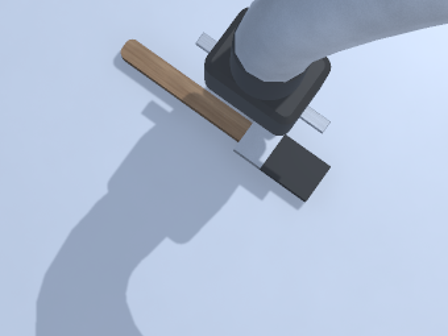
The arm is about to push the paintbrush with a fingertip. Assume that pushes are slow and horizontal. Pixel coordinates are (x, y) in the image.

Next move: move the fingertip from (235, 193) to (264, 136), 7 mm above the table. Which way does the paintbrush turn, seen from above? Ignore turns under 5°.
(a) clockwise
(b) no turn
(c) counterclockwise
c
